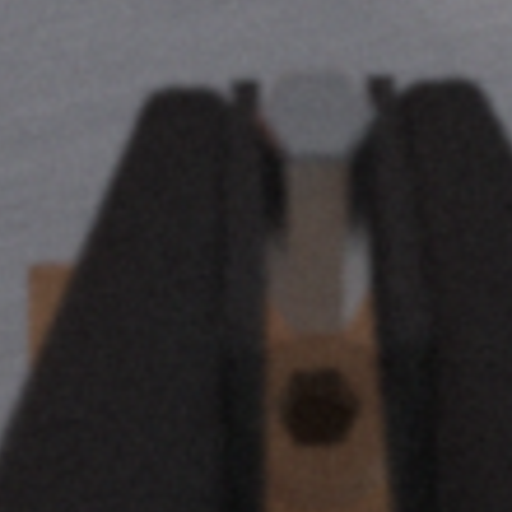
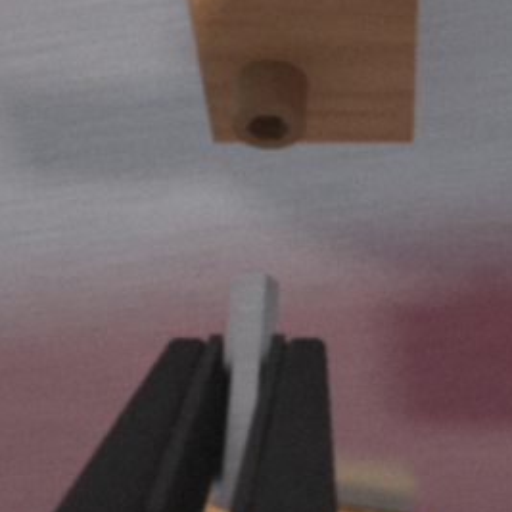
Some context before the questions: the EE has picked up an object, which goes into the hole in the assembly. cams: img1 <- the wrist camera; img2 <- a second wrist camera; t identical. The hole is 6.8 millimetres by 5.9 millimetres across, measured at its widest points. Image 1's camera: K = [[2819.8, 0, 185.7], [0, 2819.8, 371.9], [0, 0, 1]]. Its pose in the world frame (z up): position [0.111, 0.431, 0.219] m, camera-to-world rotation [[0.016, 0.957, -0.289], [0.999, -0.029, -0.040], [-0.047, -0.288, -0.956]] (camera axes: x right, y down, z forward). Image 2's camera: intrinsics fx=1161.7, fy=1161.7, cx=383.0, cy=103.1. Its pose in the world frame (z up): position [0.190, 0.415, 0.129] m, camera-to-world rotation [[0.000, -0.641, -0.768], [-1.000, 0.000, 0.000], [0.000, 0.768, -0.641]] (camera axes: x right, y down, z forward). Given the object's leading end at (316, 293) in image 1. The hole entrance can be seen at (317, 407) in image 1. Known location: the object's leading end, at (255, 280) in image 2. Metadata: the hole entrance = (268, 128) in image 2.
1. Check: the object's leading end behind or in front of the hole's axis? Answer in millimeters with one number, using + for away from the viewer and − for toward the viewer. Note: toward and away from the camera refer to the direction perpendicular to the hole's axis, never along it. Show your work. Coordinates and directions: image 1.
Image 1: leading end at (316, 293), hole at (317, 407)
Image 2: leading end at (255, 280), hole at (268, 128)
Let g be the gap along the axis, d the offset away from image 1's camera, and s the offset to the right in image 1
s ≈ 0.0 mm
In image 1 it looks 7.3 mm out along the axis: 0.28 g + 0.96 d = 7.3
In image 2 it looks 20.9 mm out along the axis: 0.78 g + 0.62 d + 0.07 s = 20.9
Solving: g = 27.0 mm, d = -0.3 mm
So: -0.3
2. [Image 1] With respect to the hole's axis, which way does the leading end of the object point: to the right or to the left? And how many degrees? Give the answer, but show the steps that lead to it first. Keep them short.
Leading end at (316, 293)
30 mm back along its center line: (315, 118)
If it were straight, that would be at (315, 119)
The difference has a component of 0.0 px to the right
At about 18.41 px/mm, that's 0.0 / 18.41 = 0.0 mm
Its back end leans asin(0.0 / 30) = 0° that way
So: 0°
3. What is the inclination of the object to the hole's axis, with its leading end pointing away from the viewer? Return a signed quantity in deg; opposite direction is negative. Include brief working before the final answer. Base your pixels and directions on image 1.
Leading end at (316, 293)
30 mm back along its center line: (315, 118)
If it were straight, that would be at (315, 119)
The difference has a component of 1.4 px away from the viewer
At about 17.13 px/mm, that's 1.4 / 17.13 = 0.1 mm
Its back end leans asin(0.1 / 30) = 0° that way
So: 0
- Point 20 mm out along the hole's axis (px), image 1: (317, 324)
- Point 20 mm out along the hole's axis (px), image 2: (259, 239)
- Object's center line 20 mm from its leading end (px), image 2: (244, 419)
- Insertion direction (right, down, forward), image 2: [0.00, -0.77, 0.64]
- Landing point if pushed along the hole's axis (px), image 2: (268, 128)
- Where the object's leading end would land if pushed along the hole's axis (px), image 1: (317, 407)
